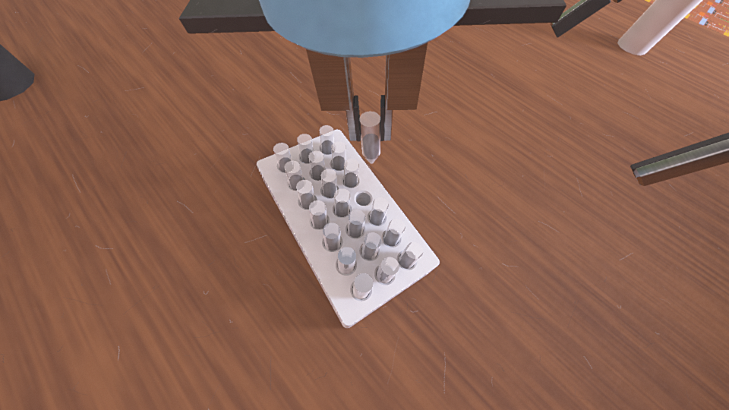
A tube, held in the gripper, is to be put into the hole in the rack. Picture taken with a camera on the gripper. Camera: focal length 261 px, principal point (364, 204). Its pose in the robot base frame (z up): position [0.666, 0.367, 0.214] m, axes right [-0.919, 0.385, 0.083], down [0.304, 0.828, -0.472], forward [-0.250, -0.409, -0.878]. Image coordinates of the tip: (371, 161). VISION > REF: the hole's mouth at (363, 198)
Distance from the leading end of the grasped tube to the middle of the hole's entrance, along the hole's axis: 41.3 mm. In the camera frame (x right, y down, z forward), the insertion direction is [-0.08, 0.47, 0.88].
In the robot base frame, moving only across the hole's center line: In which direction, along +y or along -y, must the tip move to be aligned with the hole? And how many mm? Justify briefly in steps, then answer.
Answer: Move right ≈ -1.6 mm, along [-0.86, 0.51, 0.00]
Move to the far side ≈ -6.4 mm, along [-0.51, -0.86, 0.00]
y: -1.6 × 0.51 + -6.4 × -0.86 = 4.7 mm
Final answer: +y, 4.7 mm
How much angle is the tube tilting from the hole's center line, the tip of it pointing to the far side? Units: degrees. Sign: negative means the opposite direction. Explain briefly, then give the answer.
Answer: If it were straight, the tube would be seen about 38° from end-on
It's seen about 37° from end-on
Its back end leans 38 - 37 = 1° to the near side, so its tip points to the far side
Final answer: +1
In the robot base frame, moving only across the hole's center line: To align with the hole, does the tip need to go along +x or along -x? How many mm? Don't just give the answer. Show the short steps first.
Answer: Move right ≈ -1.6 mm, along [-0.86, 0.51, 0.00]
Move to the far side ≈ -6.4 mm, along [-0.51, -0.86, 0.00]
x: -1.6 × -0.86 + -6.4 × -0.51 = 4.6 mm
Final answer: +x, 4.6 mm
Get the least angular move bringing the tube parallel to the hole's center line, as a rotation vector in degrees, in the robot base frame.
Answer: [-2, -7, 0]
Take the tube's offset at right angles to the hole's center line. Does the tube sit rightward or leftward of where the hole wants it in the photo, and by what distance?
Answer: Rightward, 1.6 mm
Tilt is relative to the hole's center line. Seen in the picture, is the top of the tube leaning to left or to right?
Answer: left
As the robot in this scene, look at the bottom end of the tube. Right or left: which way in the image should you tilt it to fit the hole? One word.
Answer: left
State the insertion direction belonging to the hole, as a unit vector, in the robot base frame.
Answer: [0.00, 0.00, -1.00]
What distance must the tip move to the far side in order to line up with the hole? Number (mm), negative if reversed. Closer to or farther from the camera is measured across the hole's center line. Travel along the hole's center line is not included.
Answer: -6.4
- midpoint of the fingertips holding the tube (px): (370, 136)
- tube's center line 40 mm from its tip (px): (369, 119)
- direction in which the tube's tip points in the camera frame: [0.05, 0.46, 0.89]
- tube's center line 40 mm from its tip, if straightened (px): (379, 118)
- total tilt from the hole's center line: 8 degrees
